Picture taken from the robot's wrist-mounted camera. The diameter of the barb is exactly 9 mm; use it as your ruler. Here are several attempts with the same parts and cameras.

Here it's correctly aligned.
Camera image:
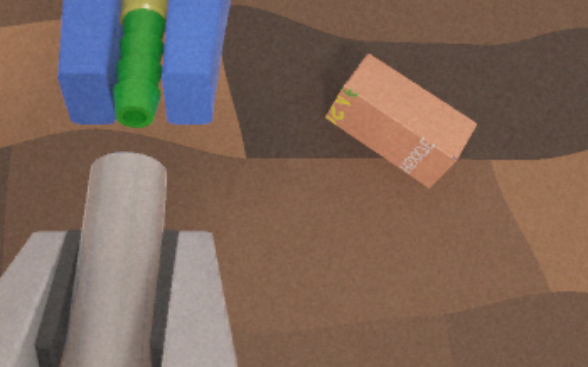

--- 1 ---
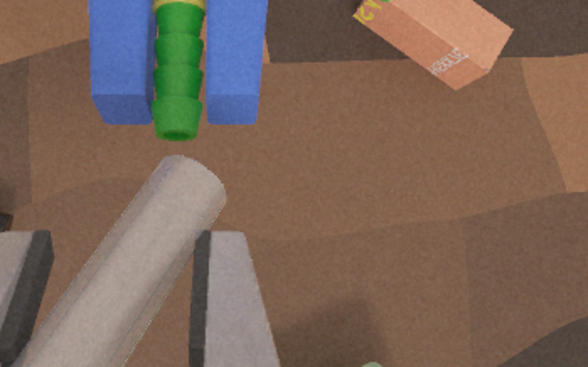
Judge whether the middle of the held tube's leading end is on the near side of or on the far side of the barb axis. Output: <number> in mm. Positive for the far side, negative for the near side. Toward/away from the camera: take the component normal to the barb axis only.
4.5

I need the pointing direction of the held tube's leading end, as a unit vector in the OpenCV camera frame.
[0.47, -0.64, 0.60]

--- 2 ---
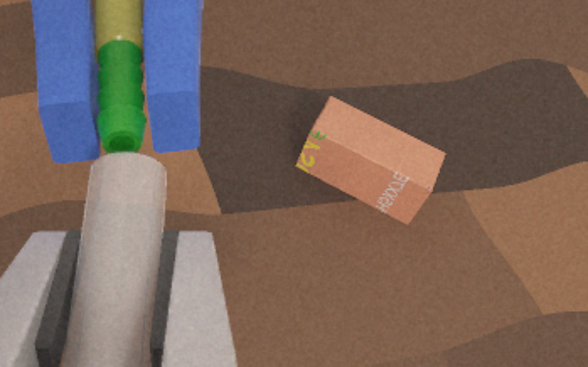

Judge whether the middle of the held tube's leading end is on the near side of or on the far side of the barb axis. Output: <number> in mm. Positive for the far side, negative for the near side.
1.1

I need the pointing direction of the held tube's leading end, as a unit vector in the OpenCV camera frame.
[0.00, -0.78, 0.62]

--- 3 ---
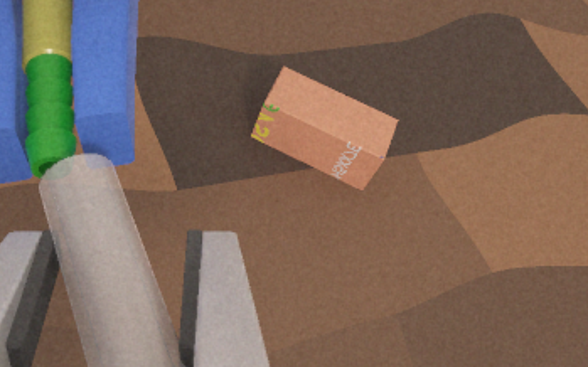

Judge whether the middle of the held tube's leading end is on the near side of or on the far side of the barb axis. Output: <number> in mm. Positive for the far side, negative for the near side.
0.8

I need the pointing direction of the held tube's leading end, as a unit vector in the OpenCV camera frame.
[-0.39, -0.67, 0.63]

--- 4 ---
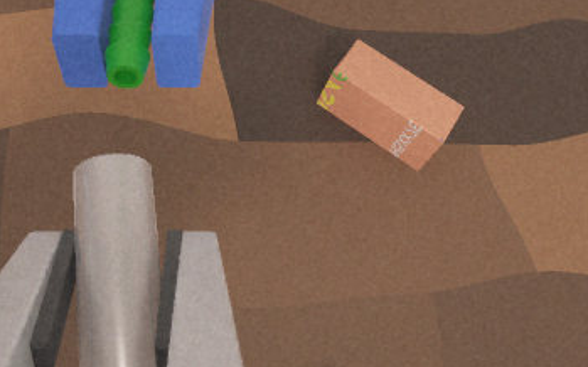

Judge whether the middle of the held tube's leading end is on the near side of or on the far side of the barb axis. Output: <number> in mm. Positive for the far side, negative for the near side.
-1.3

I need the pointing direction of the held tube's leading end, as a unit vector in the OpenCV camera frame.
[-0.15, -0.84, 0.52]

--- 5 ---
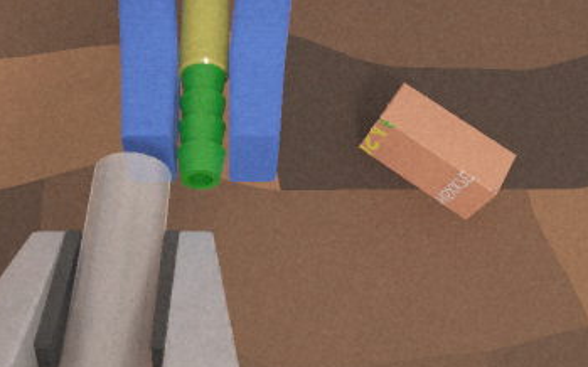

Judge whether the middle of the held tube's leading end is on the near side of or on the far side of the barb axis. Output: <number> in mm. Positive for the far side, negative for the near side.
-2.3

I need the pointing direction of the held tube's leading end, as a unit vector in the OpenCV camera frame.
[0.04, -0.78, 0.62]

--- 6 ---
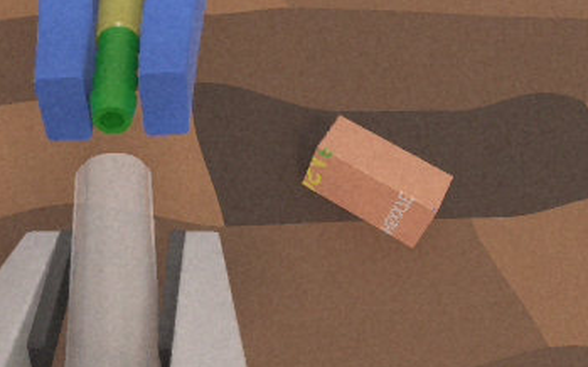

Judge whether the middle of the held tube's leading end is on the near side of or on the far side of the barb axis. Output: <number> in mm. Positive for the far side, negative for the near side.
4.0

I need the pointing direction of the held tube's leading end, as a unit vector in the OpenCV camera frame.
[-0.13, -0.64, 0.76]
